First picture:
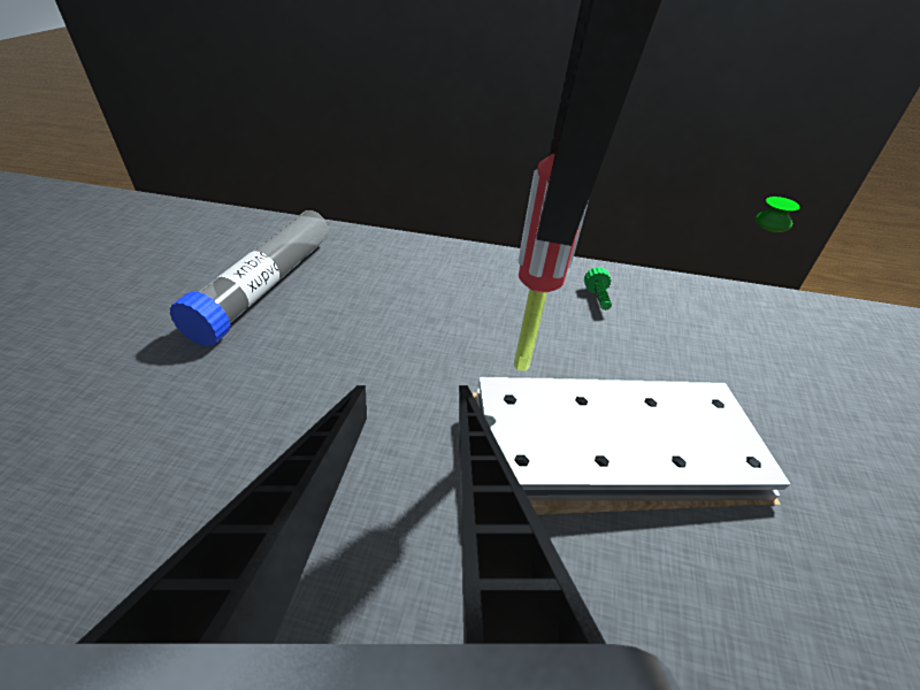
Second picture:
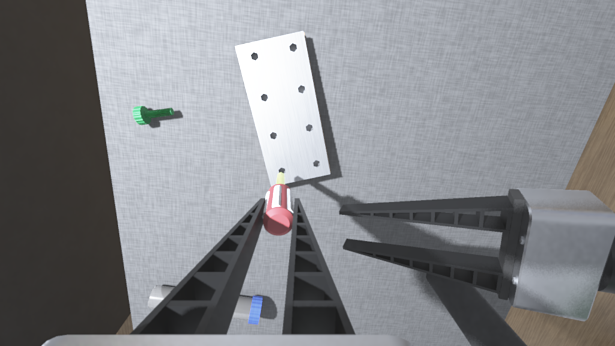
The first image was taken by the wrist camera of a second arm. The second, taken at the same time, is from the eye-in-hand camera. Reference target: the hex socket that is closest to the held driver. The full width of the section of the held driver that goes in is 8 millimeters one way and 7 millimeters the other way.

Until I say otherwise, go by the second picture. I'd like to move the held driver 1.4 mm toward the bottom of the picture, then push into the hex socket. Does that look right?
Not yet. Swing the held driver's back end 2° to the left, pivoting on its tip. Turn it 12° anticlockwise, as seen from its back end. Then make that move, and push it straight in.
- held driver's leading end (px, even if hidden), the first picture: x=521, y=366
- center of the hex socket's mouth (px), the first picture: x=510, y=399
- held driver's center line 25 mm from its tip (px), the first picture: x=529, y=328
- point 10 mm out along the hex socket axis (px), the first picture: x=513, y=386
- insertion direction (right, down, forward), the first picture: [-0.10, 0.75, 0.66]
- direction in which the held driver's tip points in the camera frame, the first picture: [-0.06, 0.73, 0.68]
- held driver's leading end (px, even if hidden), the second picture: x=281, y=175
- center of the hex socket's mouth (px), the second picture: x=282, y=171
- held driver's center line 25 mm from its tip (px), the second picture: x=280, y=183
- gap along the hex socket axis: 24.9 mm
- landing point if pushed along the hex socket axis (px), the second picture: x=282, y=169
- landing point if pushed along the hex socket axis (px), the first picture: x=512, y=400
